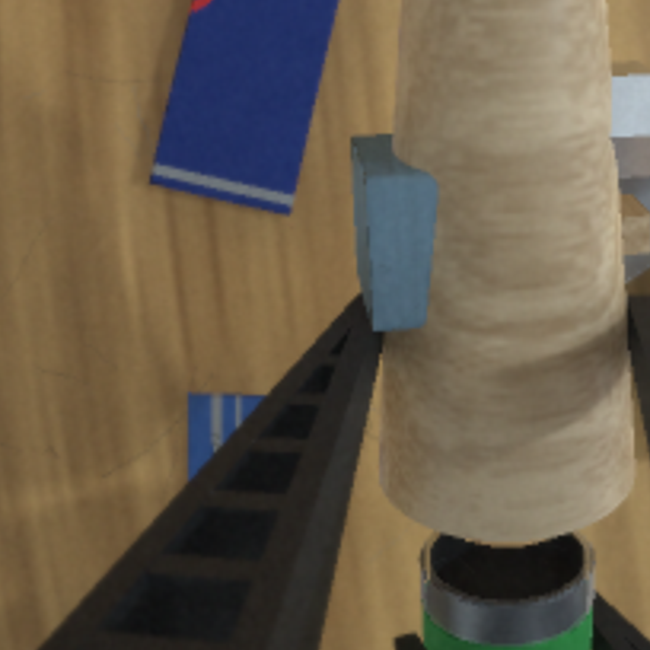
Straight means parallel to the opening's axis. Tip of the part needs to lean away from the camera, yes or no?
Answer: No
